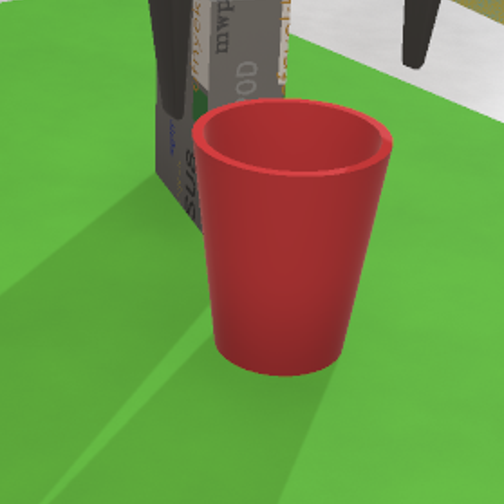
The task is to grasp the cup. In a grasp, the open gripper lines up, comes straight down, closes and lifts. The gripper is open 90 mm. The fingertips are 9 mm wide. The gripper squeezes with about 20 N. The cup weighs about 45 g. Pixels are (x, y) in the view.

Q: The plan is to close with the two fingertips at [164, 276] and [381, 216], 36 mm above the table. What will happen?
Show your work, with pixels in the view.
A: Way in: clear.
The fingers overlap it by 42 mm from their tips.
Width at the pads: 63 mm
Once gripped, the pads press on it head-on.
Weight: about 45 g
Center of mass: [284, 246], 4 mm horizontally from the middle of where it's gripped
The pads can hold that.
Answer: It's held firmly, and lifts cleanly.
